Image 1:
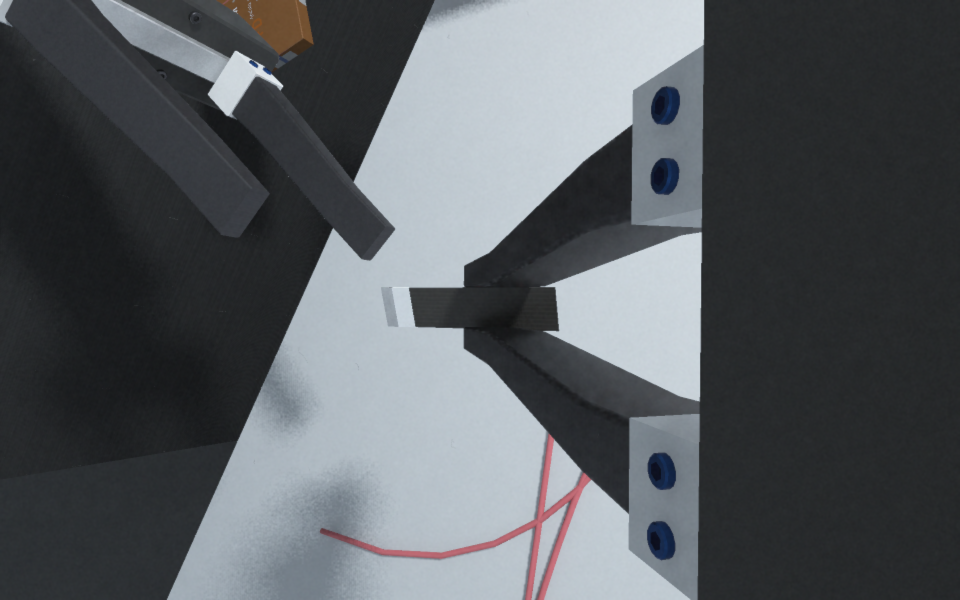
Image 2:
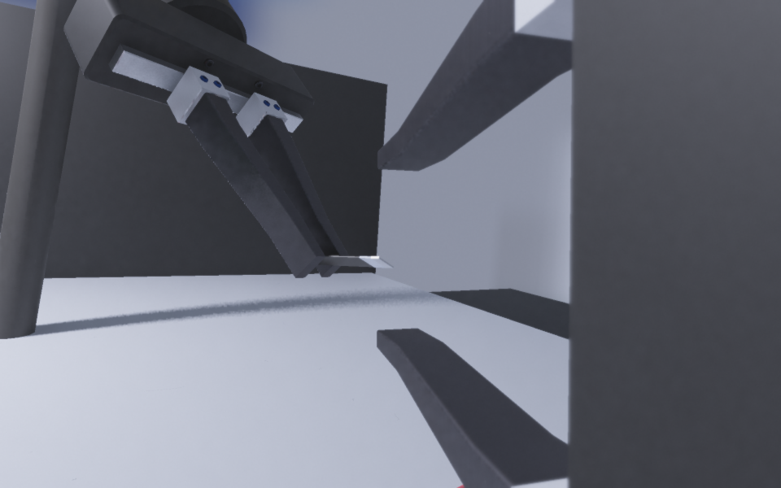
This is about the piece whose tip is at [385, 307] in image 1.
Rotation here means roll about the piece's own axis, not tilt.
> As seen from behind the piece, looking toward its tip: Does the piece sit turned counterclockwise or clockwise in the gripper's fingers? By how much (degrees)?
19° counterclockwise
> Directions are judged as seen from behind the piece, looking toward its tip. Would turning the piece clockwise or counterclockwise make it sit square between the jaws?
Clockwise
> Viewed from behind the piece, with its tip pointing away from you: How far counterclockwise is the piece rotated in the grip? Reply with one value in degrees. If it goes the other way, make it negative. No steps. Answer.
19
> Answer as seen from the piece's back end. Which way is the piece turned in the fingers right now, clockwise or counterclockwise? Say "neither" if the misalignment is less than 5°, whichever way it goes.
Counterclockwise
